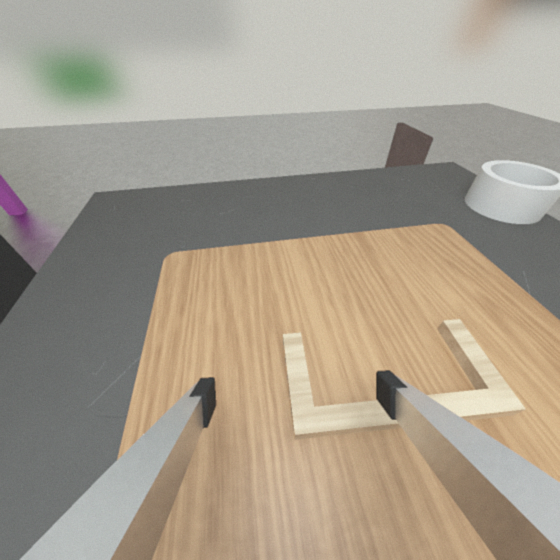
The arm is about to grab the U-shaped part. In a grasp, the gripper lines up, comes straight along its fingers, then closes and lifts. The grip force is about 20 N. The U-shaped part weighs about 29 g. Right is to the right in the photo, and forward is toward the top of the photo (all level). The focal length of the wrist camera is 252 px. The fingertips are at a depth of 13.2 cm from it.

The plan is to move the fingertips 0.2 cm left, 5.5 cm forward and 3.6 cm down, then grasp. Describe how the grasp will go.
A finger catches its edge, and pushes it aside.
